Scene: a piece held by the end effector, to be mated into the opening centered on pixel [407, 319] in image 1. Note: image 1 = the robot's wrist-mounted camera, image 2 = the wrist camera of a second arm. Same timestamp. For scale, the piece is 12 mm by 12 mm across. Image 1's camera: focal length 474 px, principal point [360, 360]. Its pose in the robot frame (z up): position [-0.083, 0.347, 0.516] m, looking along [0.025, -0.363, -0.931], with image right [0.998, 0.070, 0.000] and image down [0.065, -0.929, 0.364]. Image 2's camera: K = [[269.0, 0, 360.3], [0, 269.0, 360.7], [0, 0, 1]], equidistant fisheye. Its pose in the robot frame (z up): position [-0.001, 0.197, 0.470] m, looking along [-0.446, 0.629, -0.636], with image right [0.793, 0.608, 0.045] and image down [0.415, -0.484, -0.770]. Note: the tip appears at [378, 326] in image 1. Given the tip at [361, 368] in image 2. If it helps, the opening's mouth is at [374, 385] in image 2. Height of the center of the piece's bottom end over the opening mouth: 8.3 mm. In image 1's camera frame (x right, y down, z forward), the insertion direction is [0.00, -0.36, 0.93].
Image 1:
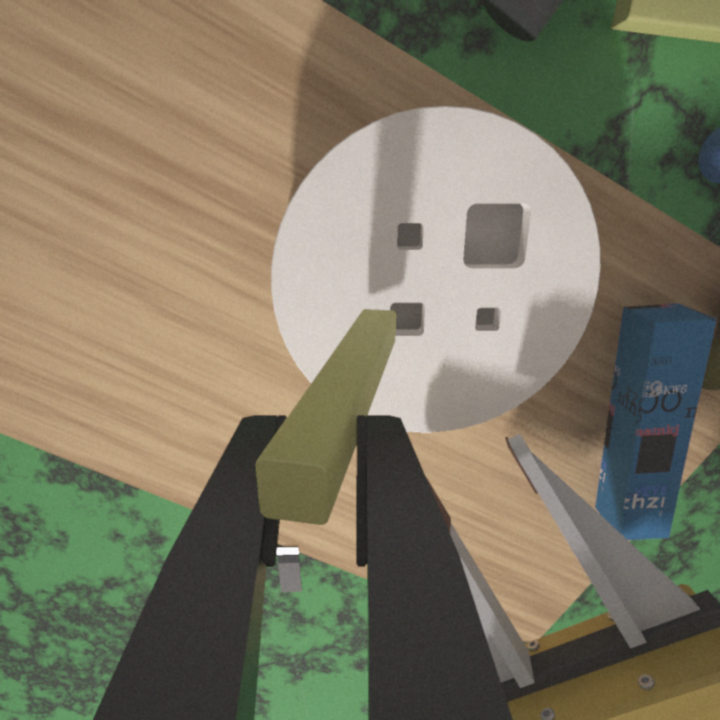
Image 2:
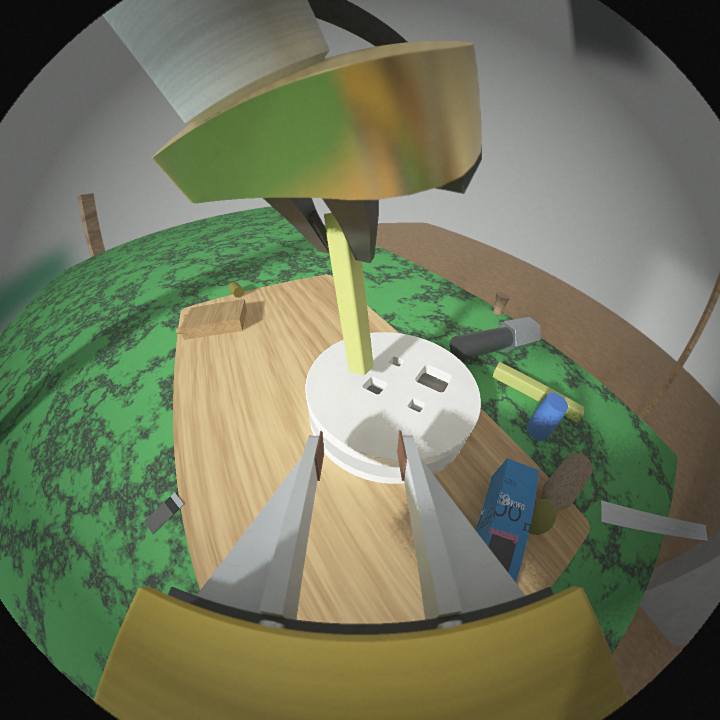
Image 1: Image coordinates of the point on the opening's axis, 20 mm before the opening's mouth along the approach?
[412, 337]
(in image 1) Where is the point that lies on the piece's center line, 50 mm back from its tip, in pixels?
[347, 386]
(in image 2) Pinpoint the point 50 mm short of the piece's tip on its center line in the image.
[350, 291]
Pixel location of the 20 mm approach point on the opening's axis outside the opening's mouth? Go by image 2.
[377, 360]
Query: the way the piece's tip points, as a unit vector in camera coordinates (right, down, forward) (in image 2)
[0.11, 0.83, 0.55]
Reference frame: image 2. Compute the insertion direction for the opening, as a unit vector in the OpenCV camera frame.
[-0.05, 0.77, 0.64]
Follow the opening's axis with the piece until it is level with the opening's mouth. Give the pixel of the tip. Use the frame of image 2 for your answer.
[360, 378]
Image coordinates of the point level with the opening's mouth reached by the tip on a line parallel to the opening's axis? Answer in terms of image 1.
[377, 319]
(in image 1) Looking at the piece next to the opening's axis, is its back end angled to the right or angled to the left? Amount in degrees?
left, 11 degrees
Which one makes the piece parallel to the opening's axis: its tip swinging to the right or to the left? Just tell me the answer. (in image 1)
left
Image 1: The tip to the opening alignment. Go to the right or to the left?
right
